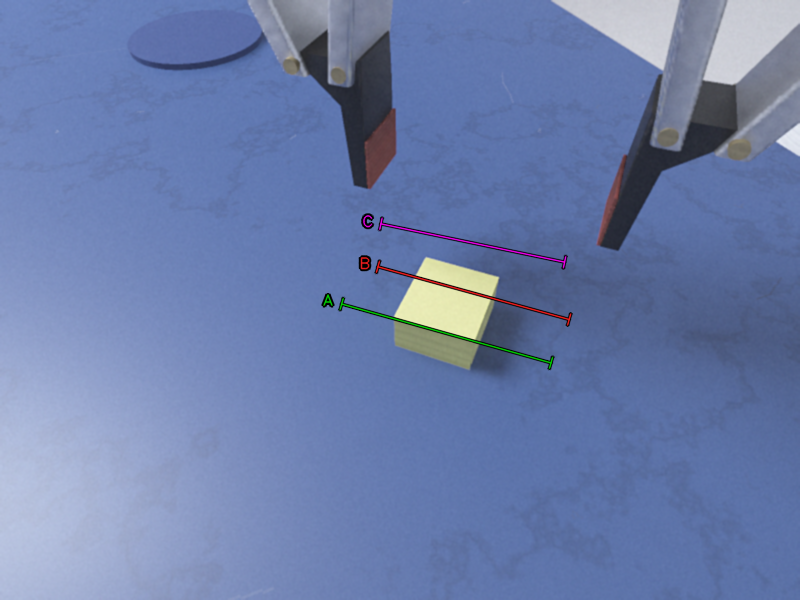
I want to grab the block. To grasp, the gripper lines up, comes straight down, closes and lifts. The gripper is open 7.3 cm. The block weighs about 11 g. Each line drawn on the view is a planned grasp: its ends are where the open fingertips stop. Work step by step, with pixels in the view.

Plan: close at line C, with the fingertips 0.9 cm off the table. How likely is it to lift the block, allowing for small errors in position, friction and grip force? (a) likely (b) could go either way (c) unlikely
Open fingertips: [380, 223] and [564, 262]
Way in: clear.
Between the pads: nothing. They close 0.8 cm to the side of it.
Answer: c
